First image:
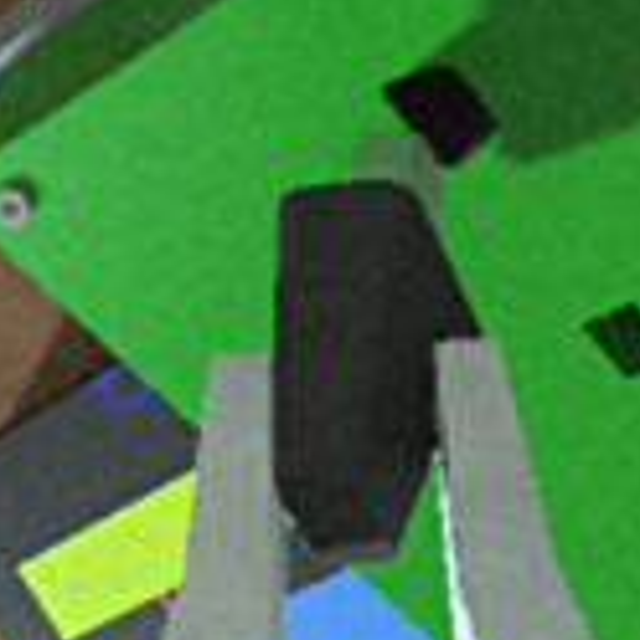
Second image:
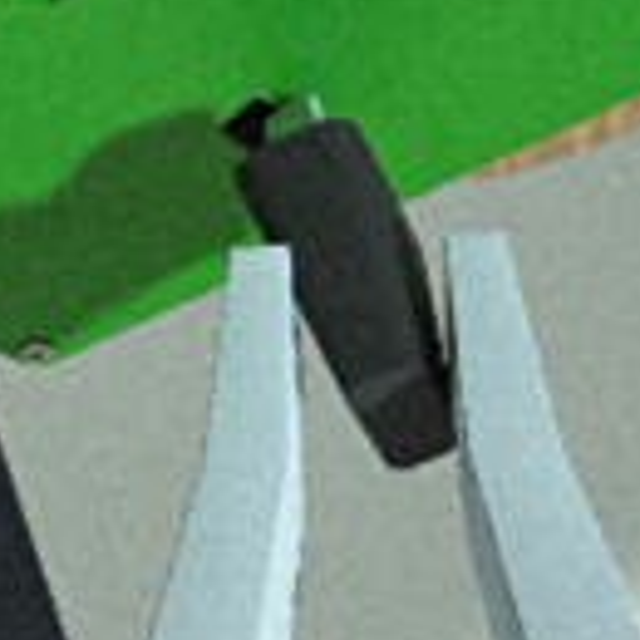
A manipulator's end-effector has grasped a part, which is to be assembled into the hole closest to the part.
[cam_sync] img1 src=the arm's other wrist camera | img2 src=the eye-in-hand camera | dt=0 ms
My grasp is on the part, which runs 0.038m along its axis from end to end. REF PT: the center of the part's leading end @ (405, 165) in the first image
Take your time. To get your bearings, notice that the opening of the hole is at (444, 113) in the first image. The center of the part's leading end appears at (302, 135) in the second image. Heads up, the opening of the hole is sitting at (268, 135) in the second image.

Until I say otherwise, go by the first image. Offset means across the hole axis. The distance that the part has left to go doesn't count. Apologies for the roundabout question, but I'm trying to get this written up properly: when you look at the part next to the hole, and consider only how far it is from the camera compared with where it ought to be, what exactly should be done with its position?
Move it closer to the camera

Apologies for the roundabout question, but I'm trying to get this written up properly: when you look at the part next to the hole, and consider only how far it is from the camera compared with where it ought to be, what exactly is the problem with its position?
It's too far from the camera

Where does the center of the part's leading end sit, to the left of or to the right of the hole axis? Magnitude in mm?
left, 3.7 mm

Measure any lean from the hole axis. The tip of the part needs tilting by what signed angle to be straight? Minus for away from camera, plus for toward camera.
-12°

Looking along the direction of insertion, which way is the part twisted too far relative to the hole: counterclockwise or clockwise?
clockwise

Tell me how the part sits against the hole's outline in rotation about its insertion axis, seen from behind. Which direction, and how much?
Clockwise, 17 degrees
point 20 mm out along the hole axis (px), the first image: (451, 249)
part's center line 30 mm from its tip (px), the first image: (350, 436)
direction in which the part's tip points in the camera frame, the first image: [0.24, -0.81, 0.54]
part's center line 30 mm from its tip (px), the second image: (380, 350)
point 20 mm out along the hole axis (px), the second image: (281, 297)
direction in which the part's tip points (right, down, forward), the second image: [-0.17, -0.67, 0.72]
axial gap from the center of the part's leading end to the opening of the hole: 3.1 mm
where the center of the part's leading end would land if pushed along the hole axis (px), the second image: (300, 111)
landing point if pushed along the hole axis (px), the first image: (404, 145)
